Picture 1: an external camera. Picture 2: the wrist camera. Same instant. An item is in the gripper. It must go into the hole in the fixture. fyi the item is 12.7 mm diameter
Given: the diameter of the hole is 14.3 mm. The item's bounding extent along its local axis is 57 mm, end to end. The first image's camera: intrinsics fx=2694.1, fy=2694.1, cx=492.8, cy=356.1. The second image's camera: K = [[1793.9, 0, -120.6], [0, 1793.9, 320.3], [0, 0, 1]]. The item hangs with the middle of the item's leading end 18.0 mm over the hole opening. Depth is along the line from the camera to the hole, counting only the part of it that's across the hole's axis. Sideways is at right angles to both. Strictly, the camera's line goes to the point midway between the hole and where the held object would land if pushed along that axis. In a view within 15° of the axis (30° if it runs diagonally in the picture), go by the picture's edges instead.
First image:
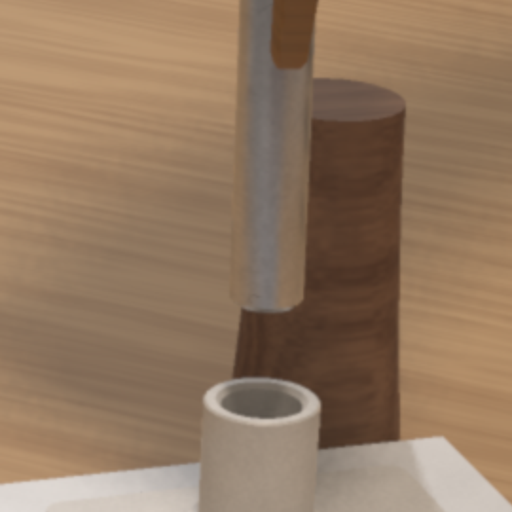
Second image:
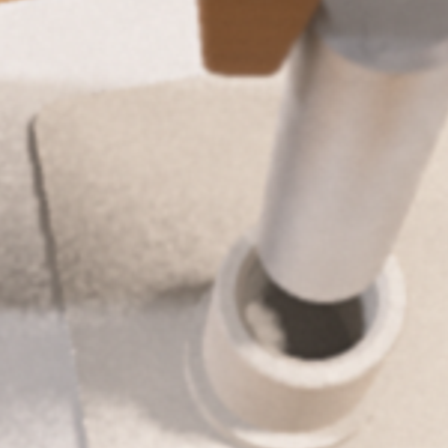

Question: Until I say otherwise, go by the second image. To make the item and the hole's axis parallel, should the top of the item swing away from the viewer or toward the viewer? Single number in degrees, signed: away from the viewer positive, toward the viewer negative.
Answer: 1
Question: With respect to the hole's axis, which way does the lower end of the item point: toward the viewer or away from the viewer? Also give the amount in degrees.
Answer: 1° away
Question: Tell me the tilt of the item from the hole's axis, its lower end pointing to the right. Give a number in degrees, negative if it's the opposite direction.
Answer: 1
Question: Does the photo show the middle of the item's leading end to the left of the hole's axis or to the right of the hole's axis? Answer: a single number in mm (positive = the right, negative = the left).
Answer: -1
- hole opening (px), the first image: (262, 400)
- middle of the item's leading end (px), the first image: (266, 302)
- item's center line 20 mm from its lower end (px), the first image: (270, 191)
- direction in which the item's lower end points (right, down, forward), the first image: [-0.07, 0.93, 0.35]
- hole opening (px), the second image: (311, 294)
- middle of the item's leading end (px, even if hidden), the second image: (322, 241)
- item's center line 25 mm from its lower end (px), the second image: (349, 150)
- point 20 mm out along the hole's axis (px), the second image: (335, 234)
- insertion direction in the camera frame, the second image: [0.12, 0.27, 0.95]
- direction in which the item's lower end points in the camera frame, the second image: [0.14, 0.27, 0.95]
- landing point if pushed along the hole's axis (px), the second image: (302, 294)
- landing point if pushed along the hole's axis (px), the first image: (260, 397)
